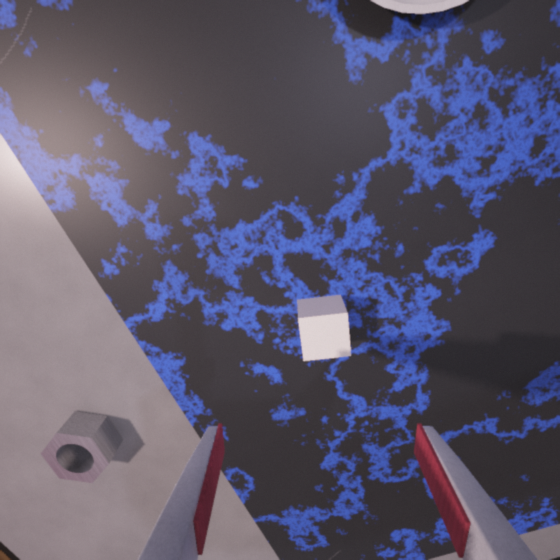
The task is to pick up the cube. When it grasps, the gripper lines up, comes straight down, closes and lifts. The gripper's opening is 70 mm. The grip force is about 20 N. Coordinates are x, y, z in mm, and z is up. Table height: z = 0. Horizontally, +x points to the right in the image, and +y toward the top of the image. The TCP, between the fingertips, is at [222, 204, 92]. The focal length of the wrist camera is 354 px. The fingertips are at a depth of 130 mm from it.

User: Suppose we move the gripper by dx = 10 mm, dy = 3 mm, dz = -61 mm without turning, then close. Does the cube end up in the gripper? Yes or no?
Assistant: No
